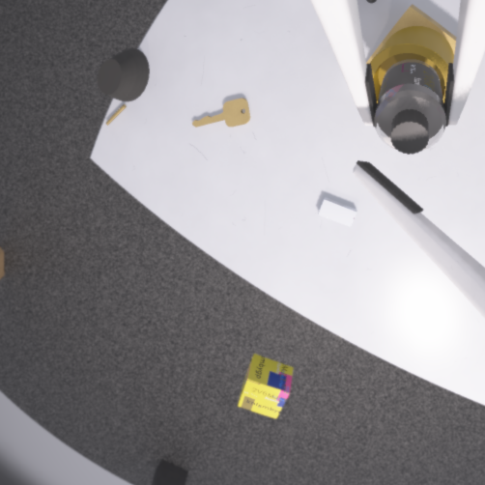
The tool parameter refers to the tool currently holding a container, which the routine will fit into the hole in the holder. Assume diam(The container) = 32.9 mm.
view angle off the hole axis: 22 degrees
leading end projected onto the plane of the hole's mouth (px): x=411, y=83
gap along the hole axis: 2.5 mm
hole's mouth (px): x=408, y=87

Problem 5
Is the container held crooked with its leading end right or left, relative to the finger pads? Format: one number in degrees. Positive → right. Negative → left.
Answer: 0

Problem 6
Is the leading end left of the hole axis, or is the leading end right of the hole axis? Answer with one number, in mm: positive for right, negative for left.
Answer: 1.0
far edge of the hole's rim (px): x=398, y=117

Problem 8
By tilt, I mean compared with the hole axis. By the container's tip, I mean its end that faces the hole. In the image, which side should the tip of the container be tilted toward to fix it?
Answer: Right
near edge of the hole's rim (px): x=419, y=54
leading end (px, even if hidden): x=411, y=84
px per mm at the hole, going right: 1.7

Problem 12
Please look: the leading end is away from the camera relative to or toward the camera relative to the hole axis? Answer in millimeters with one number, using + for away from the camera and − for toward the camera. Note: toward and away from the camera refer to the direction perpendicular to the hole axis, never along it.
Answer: -3.2
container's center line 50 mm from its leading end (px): x=410, y=126
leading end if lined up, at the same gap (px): x=408, y=88
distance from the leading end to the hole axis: 3.3 mm
